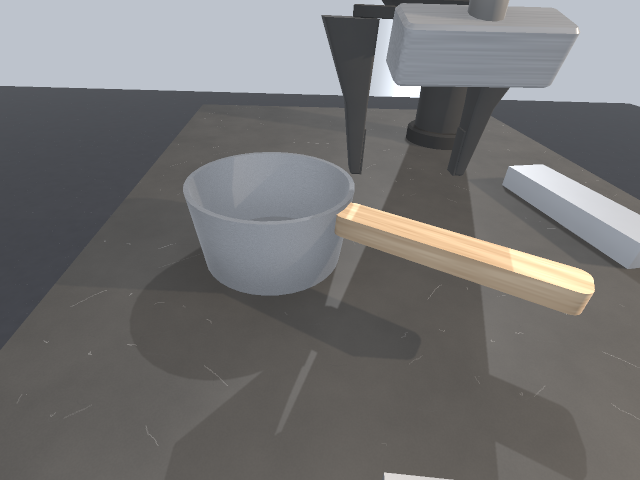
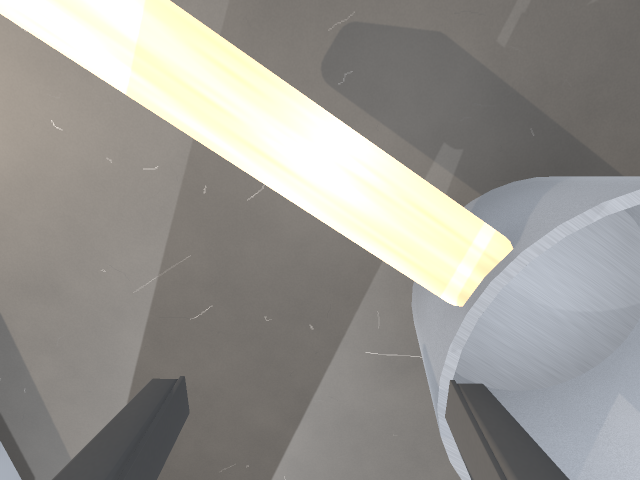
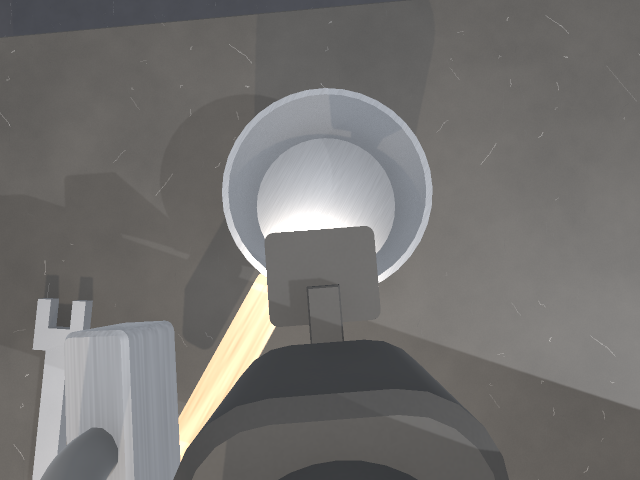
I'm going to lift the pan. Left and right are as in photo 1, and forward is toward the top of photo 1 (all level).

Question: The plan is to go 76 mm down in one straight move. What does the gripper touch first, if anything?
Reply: The pan
